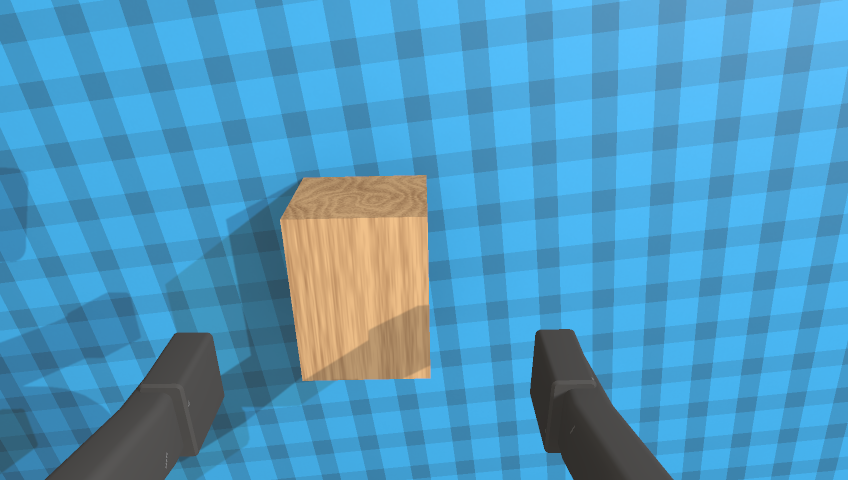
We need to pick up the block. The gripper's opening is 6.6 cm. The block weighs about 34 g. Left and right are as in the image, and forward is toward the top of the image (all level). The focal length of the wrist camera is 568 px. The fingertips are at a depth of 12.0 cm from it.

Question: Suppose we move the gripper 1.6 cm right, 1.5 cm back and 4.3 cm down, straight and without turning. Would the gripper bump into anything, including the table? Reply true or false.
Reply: true

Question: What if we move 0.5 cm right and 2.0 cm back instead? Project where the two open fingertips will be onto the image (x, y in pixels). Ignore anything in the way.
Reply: [253, 437] and [545, 434]
